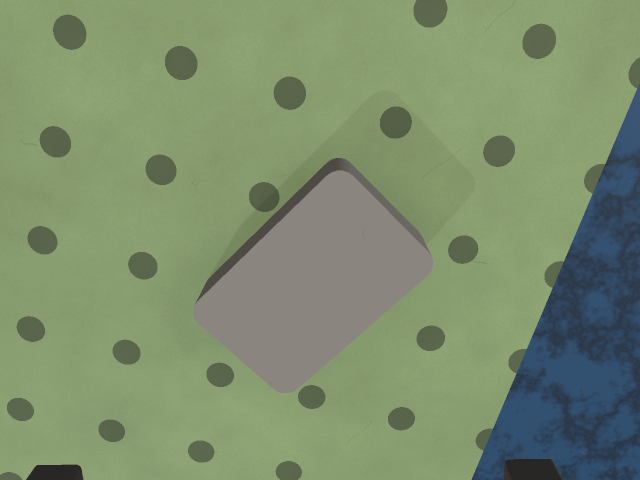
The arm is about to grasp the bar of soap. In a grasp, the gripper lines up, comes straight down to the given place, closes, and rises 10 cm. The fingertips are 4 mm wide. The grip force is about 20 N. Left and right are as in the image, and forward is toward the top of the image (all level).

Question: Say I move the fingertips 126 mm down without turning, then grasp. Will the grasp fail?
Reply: No

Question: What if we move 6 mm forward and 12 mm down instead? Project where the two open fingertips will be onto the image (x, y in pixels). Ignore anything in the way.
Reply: (100, 420) and (491, 415)
